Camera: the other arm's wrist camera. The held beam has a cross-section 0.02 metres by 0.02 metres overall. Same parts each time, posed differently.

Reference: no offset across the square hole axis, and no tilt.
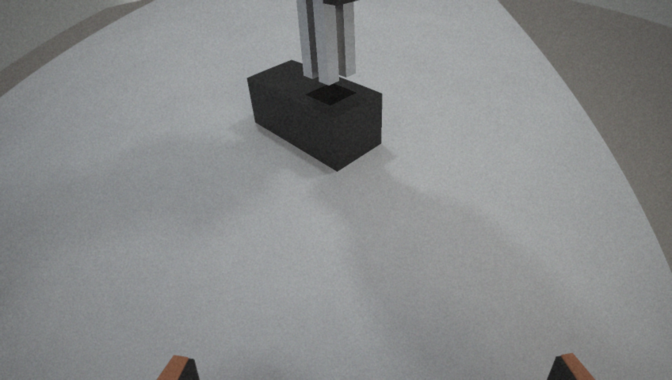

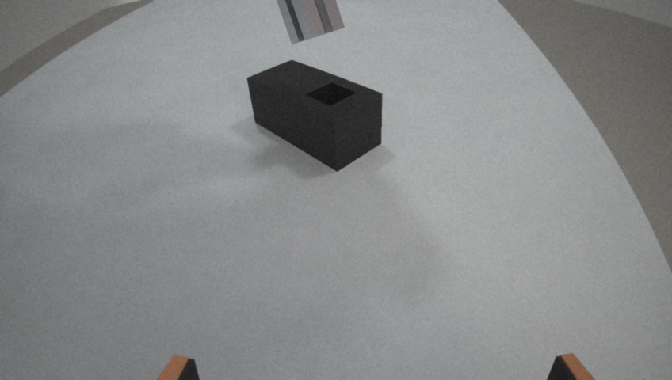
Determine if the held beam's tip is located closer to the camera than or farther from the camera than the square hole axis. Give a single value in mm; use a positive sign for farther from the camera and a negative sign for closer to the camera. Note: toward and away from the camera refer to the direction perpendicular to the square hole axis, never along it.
-5
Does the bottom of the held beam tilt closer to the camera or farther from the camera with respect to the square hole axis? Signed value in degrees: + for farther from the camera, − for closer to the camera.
-17.2
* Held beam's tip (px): (317, 36)
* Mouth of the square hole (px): (330, 93)
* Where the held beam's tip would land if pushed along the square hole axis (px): (322, 97)

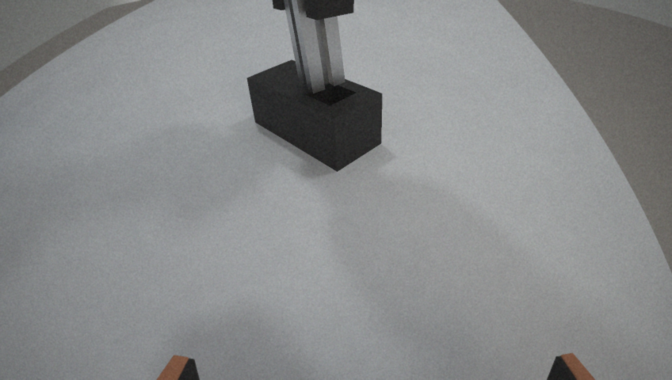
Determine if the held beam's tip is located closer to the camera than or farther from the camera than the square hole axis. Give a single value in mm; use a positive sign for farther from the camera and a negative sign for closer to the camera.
9
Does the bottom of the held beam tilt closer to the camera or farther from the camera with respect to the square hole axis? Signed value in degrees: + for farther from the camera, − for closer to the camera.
3.6
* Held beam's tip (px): (321, 81)
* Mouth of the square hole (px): (330, 93)
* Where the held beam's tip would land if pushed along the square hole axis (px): (322, 87)

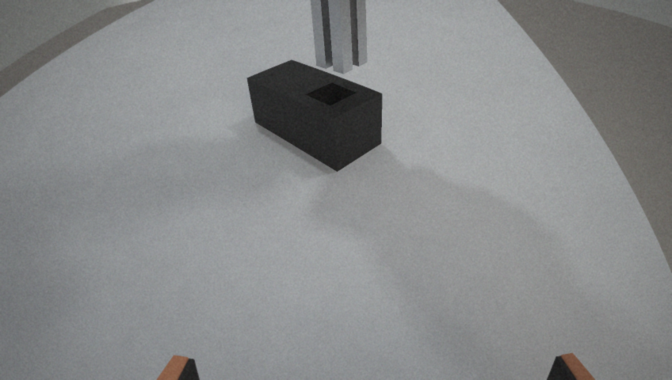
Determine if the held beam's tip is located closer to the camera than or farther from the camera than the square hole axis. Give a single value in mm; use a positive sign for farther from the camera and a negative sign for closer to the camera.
7
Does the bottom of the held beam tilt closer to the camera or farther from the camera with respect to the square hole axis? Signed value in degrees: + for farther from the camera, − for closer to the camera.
0.3
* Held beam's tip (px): (341, 64)
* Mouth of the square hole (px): (330, 93)
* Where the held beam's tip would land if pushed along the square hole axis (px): (342, 87)
